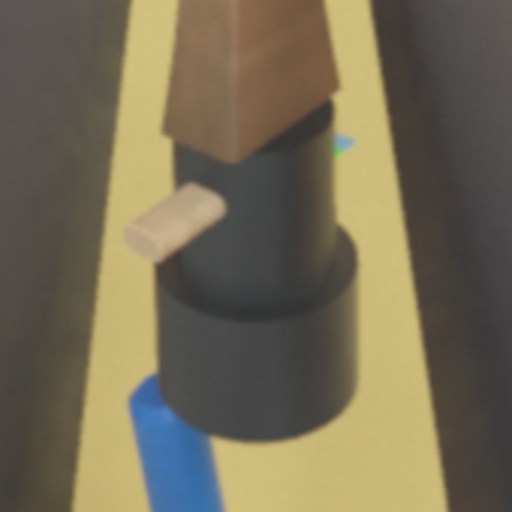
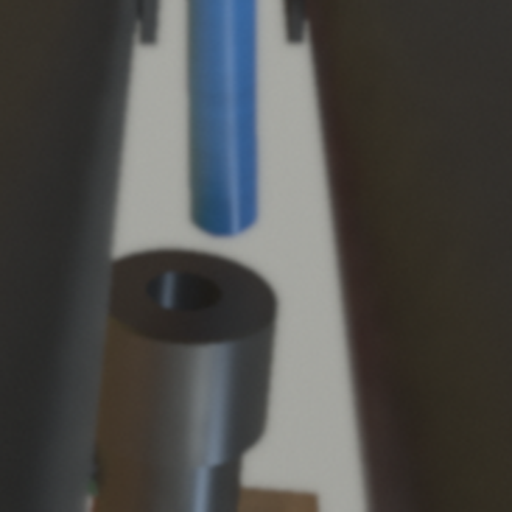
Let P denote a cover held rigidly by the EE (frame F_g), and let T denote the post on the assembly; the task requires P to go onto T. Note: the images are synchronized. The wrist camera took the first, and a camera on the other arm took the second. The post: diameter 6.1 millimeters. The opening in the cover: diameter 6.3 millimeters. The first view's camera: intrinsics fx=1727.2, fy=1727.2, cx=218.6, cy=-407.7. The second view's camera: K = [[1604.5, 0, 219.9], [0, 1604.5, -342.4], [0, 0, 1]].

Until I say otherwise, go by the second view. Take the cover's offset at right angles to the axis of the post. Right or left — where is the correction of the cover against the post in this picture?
Right
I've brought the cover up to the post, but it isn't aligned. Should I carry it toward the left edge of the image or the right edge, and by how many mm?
The right edge, 3.4 mm
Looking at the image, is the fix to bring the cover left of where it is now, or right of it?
The fix is to bring it right.
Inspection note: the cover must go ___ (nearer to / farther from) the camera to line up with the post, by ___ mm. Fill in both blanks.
Farther from, 7.4 mm
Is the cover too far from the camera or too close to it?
Too close to the camera, by 7.4 mm.
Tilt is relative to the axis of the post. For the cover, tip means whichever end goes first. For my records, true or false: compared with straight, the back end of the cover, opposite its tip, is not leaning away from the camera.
True
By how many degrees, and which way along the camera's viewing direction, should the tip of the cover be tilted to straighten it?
6° toward the camera
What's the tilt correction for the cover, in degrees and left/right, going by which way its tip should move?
6° left
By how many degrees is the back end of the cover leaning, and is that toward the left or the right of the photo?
6°, toward the left.
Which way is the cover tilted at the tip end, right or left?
Right
